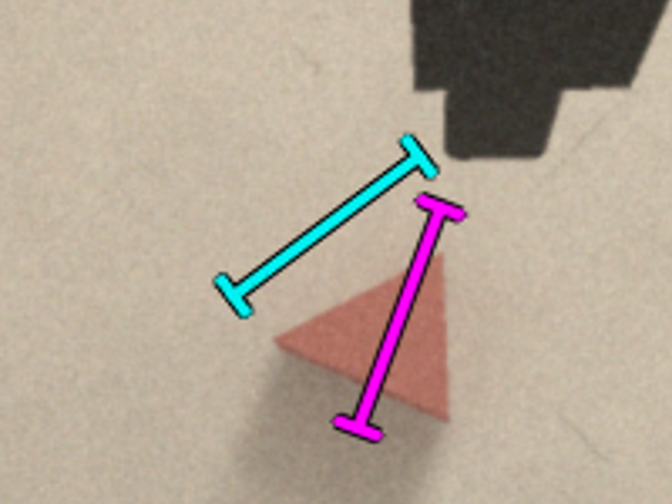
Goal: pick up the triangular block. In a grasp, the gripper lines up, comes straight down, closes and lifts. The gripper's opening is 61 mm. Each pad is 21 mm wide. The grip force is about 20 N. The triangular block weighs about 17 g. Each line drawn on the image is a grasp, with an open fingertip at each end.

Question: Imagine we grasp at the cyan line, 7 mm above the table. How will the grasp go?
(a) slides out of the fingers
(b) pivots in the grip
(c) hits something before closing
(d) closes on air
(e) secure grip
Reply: d
